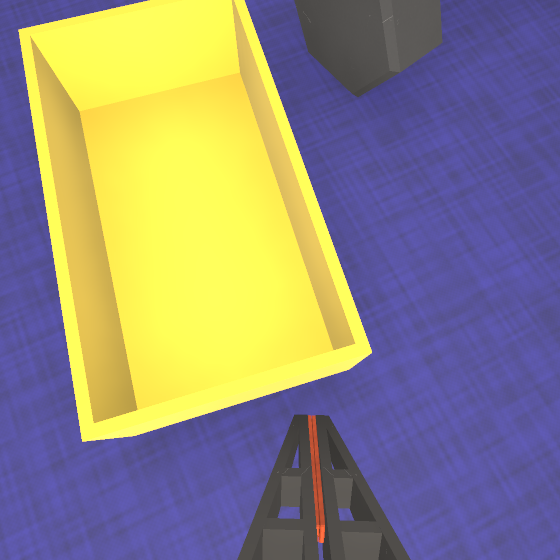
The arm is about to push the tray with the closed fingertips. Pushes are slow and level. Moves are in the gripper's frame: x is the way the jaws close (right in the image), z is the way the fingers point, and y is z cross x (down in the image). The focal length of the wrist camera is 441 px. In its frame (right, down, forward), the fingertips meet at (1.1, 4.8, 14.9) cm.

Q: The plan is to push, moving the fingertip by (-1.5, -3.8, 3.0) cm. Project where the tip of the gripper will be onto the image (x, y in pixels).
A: (272, 284)

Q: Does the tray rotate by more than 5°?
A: Yes.

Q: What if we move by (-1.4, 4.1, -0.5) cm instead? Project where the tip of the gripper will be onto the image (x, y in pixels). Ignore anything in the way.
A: (266, 522)

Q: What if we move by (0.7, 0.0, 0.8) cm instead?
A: (330, 408)

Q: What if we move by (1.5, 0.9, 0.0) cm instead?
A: (354, 444)
